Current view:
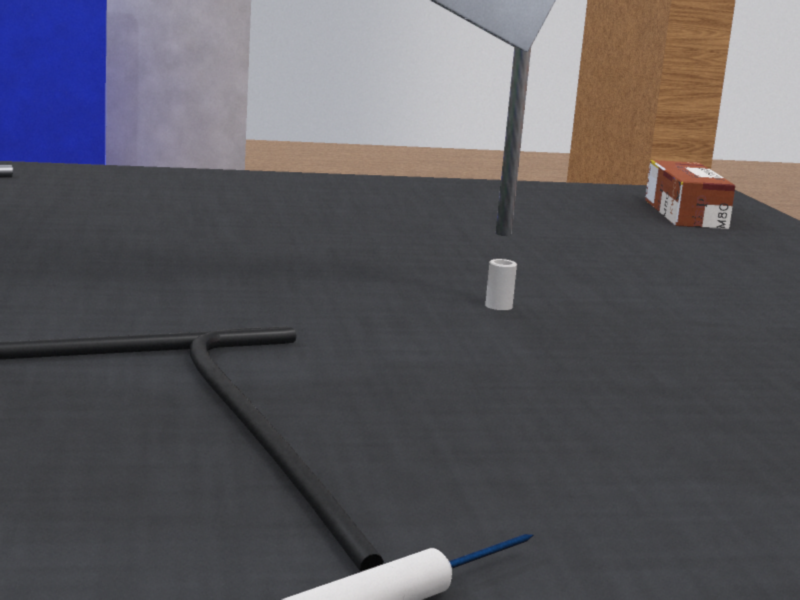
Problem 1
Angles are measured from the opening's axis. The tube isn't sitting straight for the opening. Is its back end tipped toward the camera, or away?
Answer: Toward
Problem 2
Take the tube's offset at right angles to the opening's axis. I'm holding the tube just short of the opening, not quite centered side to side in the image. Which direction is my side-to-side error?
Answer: Leftward.
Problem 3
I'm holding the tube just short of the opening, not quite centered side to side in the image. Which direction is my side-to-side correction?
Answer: Rightward.
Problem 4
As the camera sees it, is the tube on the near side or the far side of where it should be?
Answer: the far side
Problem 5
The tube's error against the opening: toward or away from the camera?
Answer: Away
